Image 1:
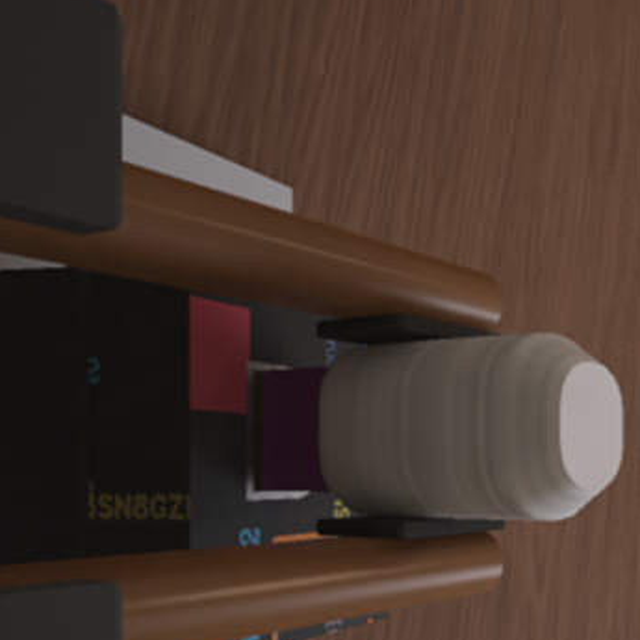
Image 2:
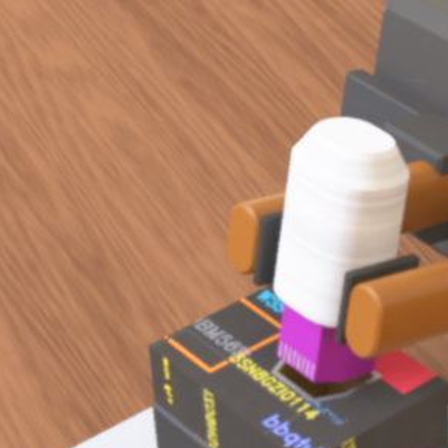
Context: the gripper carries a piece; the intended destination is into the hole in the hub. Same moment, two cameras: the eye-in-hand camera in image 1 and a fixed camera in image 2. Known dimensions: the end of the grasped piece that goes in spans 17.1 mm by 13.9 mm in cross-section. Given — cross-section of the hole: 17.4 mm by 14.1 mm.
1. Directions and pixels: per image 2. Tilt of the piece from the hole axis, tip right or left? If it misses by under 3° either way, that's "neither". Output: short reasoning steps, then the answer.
Tip at (321, 361)
50 mm back along its center line: (354, 140)
If it were straight, that would be at (310, 155)
The difference has a component of 44.4 px right
At about 5.19 px/mm, that's 44.4 / 5.19 = 8.6 mm
Its rear end leans asin(8.6 / 50) = 10° that way, so its tip points left
=> left

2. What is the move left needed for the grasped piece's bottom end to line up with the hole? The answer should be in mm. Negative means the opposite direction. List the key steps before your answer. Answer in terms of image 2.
Tip at (321, 361), hole at (321, 371)
Gap along the axis ≈ 2.5 mm
Pushed straight in, it lands at (321, 371)
Its miss has a component of 0.2 px left
Scale that way ≈ 4.83 px/mm
Offset = 0.2 / 4.83 = 0.0 mm
=> 0.0

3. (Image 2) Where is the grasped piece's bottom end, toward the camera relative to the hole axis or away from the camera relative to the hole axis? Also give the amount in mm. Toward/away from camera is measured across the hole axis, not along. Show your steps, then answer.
Image 2: tip at (321, 361), hole at (321, 371)
Image 1: tip at (307, 432), hole at (291, 433)
Let g be the gap along the axis, d the offset away from image 2's camera, and s the offset to the right in image 2
s ≈ 0.0 mm
In image 2 it looks 2.0 mm out along the axis: 0.79 g + 0.62 d = 2.0
In image 1 it looks 2.0 mm out along the axis: 0.75 g - 0.43 d - 0.5 s = 2.0
Solving: g = 2.6 mm, d = -0.1 mm
=> toward, 0.1 mm

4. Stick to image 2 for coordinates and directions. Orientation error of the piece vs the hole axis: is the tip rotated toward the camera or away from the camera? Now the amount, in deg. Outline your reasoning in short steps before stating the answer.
If it were straight, the piece would be seen about 52° from end-on
It's seen about 60° from end-on
Its rear end leans 60 - 52 = 8° away from the camera, so its tip points toward the camera
=> toward, 8°
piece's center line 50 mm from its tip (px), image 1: (586, 426)
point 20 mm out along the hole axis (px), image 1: (414, 432)
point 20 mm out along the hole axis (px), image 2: (317, 292)
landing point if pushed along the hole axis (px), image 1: (292, 432)

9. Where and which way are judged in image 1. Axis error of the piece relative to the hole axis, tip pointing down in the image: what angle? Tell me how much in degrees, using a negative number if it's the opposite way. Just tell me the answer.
1
